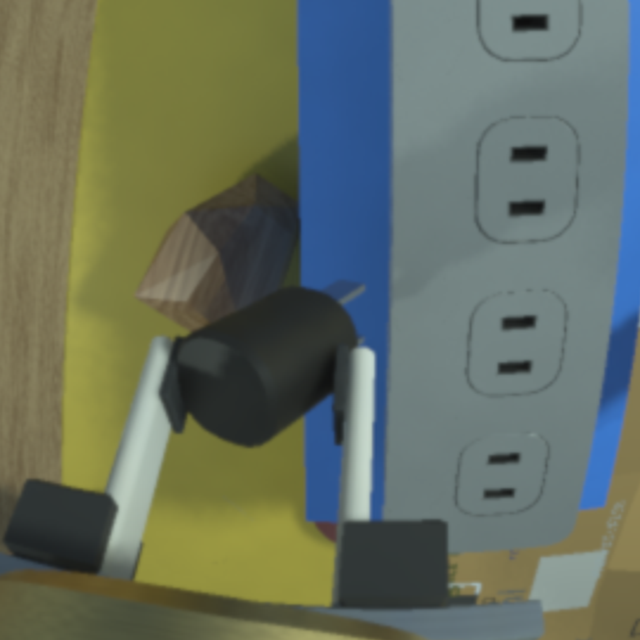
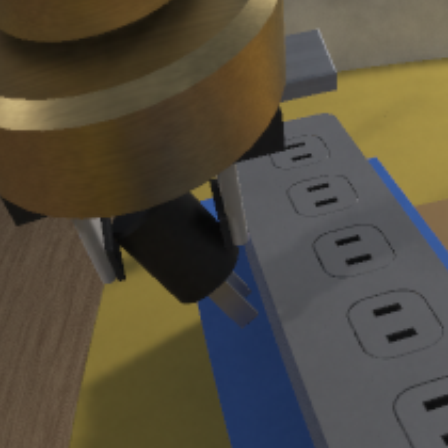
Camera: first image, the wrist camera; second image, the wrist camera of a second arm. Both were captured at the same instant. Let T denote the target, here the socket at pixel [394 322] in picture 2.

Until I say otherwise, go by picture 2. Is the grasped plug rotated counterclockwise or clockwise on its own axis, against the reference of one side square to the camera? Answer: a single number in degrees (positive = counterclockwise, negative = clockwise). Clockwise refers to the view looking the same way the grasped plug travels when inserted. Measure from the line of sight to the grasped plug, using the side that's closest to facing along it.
-15
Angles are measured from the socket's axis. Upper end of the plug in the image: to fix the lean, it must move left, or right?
right
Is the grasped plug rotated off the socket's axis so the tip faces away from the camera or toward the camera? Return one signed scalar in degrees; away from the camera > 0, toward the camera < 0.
1
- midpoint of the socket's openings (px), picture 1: [516, 345]
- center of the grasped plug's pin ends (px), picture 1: [352, 310]
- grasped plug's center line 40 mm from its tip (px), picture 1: [239, 381]
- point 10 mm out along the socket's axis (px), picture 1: [524, 365]
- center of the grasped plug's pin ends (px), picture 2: [247, 309]
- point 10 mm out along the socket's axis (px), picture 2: [390, 293]
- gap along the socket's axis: 7.7 mm
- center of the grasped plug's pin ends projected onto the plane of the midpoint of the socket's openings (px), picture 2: [252, 330]
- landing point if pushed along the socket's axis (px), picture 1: [354, 296]
